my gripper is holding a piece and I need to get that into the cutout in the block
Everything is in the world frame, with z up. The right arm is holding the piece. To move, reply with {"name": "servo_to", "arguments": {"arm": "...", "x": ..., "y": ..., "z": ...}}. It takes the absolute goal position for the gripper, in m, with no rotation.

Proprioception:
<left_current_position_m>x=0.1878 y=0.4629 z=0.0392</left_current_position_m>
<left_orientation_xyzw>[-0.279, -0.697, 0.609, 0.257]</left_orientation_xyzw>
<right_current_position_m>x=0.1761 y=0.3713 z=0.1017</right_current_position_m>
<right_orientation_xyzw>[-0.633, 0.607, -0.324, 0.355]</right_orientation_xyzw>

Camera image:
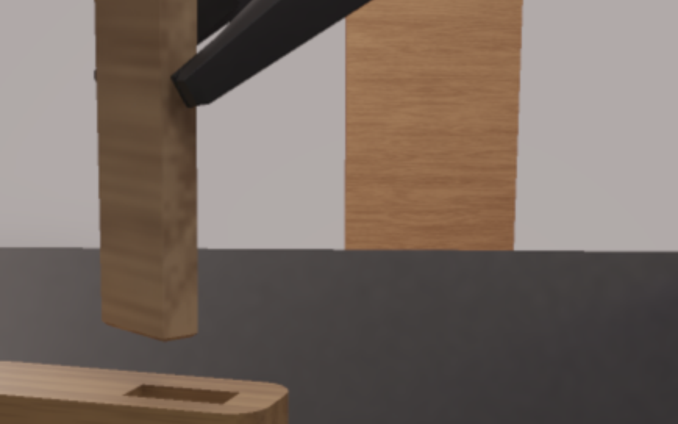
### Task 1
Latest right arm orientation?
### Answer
[-0.633, 0.607, -0.324, 0.355]
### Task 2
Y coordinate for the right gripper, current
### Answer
0.3713 m
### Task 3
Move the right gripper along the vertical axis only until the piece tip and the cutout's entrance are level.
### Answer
{"name": "servo_to", "arguments": {"arm": "right", "x": 0.1761, "y": 0.3713, "z": 0.0924}}
